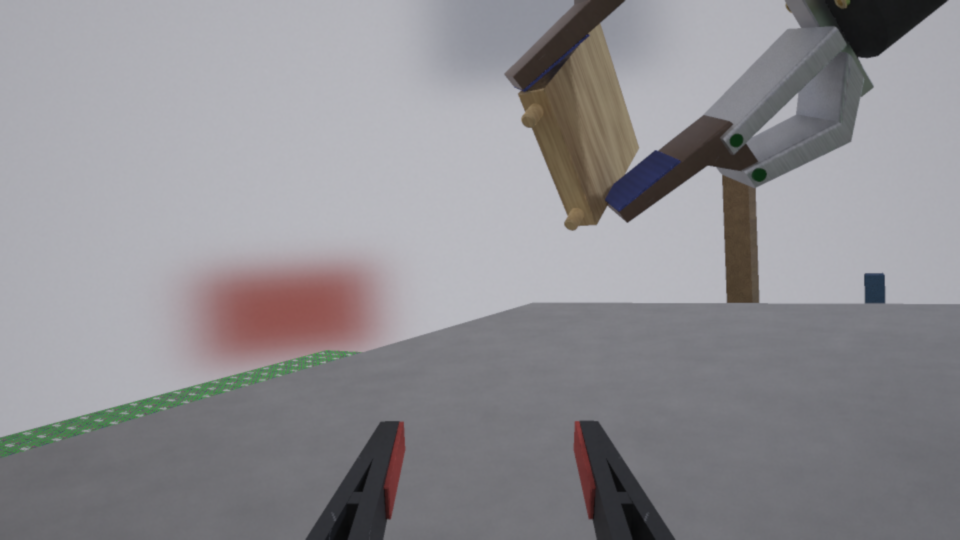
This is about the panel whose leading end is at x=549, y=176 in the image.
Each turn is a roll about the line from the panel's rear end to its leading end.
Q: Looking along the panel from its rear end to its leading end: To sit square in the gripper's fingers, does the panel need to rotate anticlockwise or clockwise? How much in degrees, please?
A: clockwise, 19 deg
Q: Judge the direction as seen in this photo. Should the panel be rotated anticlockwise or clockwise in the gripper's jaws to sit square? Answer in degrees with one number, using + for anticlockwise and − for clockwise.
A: +19
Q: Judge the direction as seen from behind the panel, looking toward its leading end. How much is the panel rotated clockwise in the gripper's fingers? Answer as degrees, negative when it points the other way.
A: -19
